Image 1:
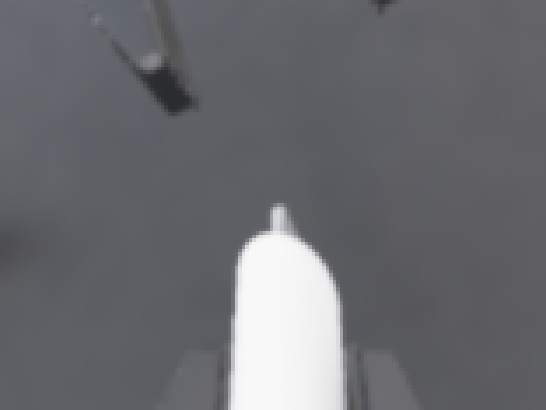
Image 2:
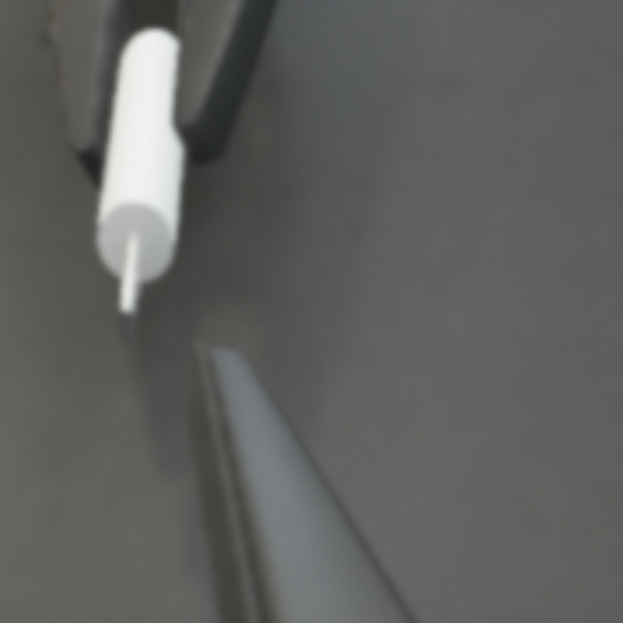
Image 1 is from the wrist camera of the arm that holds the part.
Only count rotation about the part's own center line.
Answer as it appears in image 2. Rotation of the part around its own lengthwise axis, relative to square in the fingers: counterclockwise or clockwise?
clockwise

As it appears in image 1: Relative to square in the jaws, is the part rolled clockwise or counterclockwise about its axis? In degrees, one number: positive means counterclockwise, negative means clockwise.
21

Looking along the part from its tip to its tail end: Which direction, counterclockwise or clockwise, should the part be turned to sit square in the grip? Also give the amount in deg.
21° counterclockwise

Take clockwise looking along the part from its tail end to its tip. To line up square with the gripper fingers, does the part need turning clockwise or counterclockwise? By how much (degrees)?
21° clockwise
